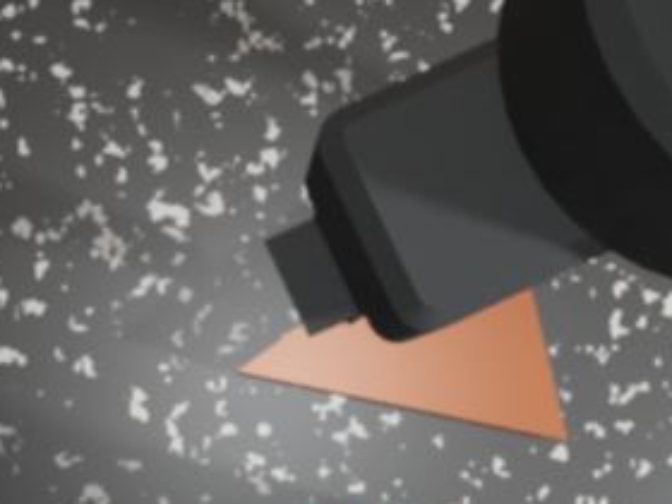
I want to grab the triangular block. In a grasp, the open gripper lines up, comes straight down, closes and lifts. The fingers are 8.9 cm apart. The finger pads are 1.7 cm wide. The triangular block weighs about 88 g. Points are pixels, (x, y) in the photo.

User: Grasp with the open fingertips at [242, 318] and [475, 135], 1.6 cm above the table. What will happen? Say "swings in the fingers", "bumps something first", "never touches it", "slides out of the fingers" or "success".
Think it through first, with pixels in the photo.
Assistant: Way in: clear.
Between the pads: nothing. They close 0.4 cm to the side of it.
Answer: never touches it
